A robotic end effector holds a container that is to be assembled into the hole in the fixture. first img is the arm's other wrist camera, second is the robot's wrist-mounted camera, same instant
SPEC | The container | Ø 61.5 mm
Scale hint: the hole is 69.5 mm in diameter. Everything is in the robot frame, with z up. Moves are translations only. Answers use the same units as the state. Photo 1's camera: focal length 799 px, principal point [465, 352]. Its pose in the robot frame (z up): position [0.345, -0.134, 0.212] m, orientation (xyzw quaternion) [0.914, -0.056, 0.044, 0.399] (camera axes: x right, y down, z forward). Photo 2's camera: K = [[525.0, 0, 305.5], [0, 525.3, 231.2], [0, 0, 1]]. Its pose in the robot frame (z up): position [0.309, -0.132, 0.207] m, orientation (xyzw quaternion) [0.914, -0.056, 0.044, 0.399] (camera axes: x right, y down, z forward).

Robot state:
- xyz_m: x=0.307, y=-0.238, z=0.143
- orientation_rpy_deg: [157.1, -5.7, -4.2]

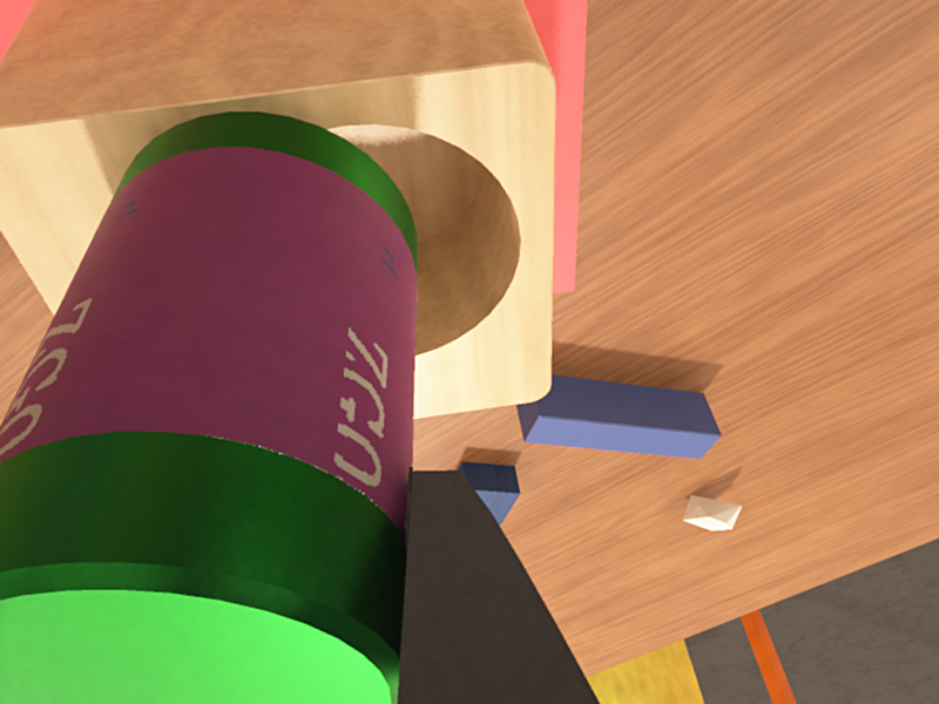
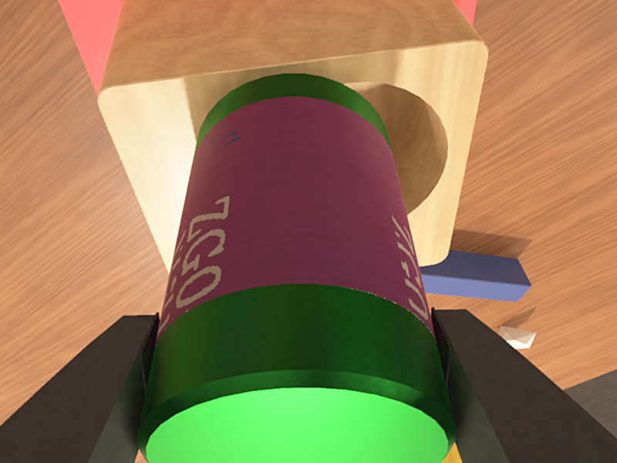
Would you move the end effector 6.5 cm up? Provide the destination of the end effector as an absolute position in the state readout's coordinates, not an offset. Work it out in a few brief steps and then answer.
Now at x=0.307, y=-0.238, z=0.143
Move by x=0.000, y=0.000, z=0.065
x: 0.307 + 0.000 = 0.307
y: -0.238 + 0.000 = -0.238
z: 0.143 + 0.065 = 0.208
Final answer: x=0.307, y=-0.238, z=0.208

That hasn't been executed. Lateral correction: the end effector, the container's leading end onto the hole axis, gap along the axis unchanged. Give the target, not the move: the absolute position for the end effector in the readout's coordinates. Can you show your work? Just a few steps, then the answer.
Now at x=0.307, y=-0.238, z=0.143
Move by x=0.019, y=-0.014, z=0.000
x: 0.307 + 0.019 = 0.326
y: -0.238 - 0.014 = -0.252
z: 0.143 + 0.000 = 0.143
Final answer: x=0.326, y=-0.252, z=0.143

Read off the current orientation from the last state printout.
[157.1, -5.7, -4.2]
